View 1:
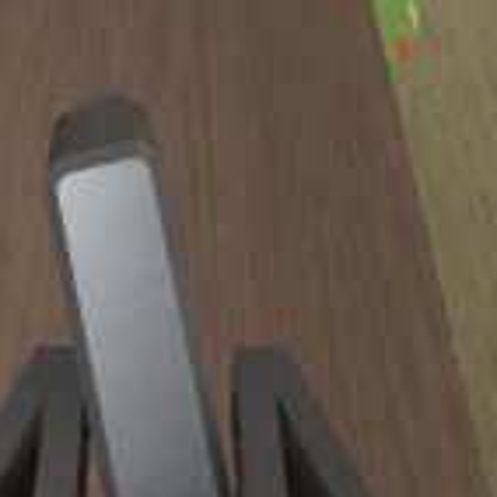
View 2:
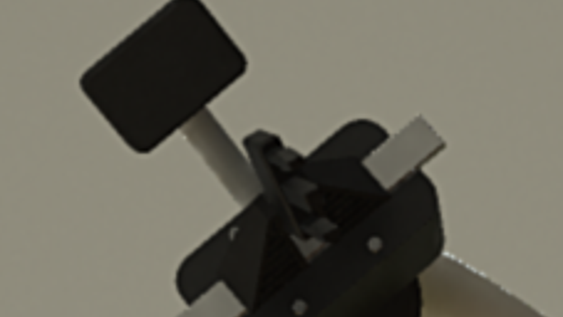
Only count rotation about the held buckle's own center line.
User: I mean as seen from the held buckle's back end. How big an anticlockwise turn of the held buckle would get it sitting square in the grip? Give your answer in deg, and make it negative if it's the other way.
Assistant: -12.3
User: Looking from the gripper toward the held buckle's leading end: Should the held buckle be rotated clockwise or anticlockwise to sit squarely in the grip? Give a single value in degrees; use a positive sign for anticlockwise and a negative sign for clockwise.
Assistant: -12.3
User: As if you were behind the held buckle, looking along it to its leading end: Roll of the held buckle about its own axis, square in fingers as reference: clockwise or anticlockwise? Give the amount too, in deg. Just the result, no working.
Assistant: 12.3° anticlockwise
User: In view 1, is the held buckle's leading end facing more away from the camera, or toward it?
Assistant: Away
